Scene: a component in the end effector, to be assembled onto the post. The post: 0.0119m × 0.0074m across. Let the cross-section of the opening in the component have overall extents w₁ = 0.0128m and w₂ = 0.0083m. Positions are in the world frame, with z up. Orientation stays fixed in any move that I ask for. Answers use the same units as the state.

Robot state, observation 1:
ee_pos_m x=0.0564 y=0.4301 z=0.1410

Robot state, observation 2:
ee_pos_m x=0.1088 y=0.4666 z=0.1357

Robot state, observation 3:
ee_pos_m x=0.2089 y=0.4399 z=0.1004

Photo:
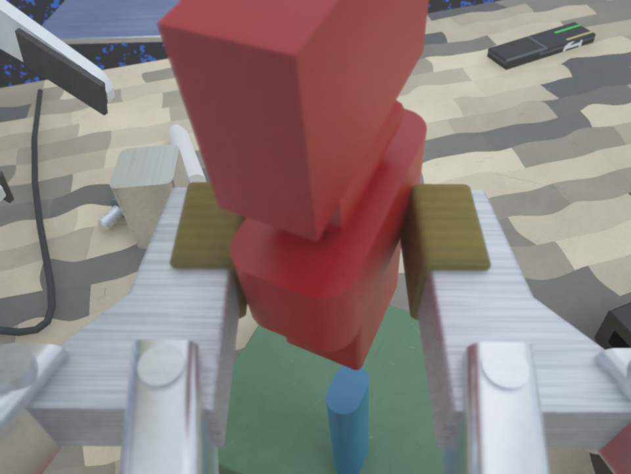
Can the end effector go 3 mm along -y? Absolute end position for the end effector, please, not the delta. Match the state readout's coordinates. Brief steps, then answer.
Now at x=0.2089 y=0.4399 z=0.1004
Move by x=0.0000 y=-0.0030 z=0.0000
x: 0.2089 + 0.0000 = 0.2089
y: 0.4399 - 0.0030 = 0.4369
z: 0.1004 + 0.0000 = 0.1004
Final answer: x=0.2089 y=0.4369 z=0.1004

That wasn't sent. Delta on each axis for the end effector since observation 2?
x=0.1001 y=-0.0267 z=-0.0353
